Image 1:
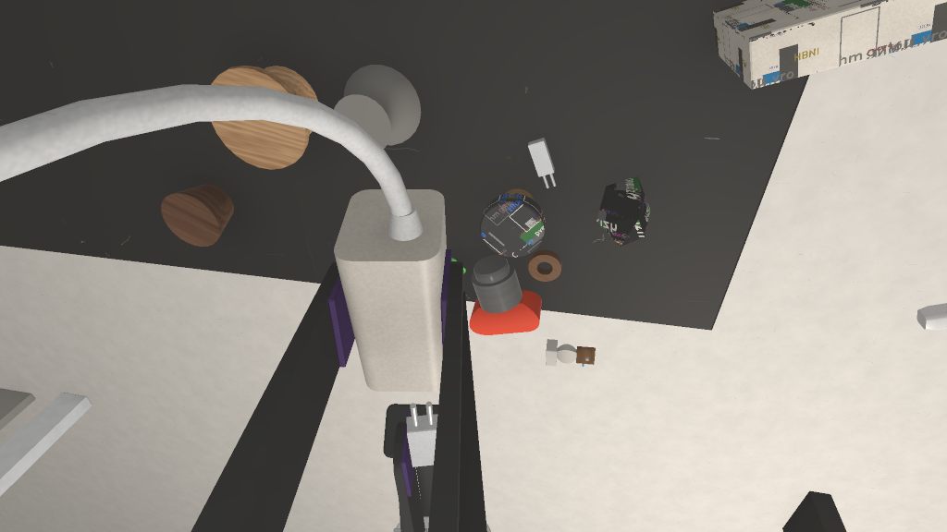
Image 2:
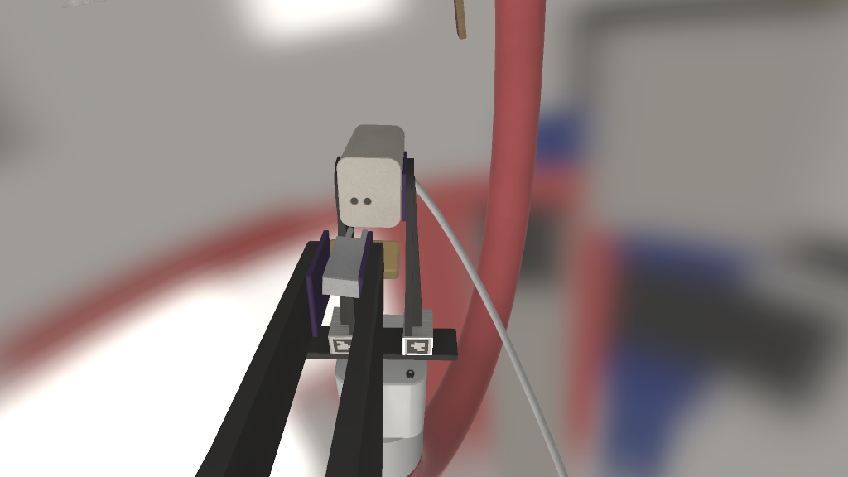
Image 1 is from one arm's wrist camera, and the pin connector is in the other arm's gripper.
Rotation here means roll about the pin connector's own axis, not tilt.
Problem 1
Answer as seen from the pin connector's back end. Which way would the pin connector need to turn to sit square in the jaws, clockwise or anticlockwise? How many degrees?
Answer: 6° anticlockwise
